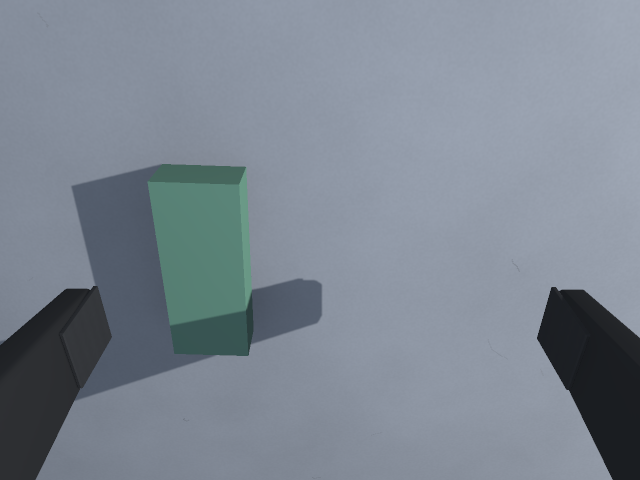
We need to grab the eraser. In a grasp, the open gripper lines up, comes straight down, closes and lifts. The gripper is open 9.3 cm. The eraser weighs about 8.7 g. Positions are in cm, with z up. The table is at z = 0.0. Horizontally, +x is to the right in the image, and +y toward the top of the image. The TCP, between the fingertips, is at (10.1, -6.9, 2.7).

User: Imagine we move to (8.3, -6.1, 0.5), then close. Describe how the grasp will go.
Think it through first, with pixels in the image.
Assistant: Open fingertips: (60, 231) and (439, 231)
Their height above the table: 0.5 cm
Way in: clear.
The fingers overlap it by 0.6 cm from their tips.
Width at the pads: 2.1 cm
Once gripped, the pads press on it head-on.
Weight: about 8.7 g
Center of mass: (208, 266), 1.0 cm horizontally from the middle of where it's gripped
The pads can hold that.
Answer: It's held firmly, and lifts cleanly.

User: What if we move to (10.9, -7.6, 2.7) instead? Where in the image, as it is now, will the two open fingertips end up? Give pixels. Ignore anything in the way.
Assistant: (147, 339) and (571, 340)

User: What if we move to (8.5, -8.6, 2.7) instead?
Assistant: (52, 371) and (455, 372)

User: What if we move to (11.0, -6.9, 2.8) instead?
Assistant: (144, 315) and (587, 316)

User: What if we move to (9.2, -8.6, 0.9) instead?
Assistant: (112, 322) and (465, 323)
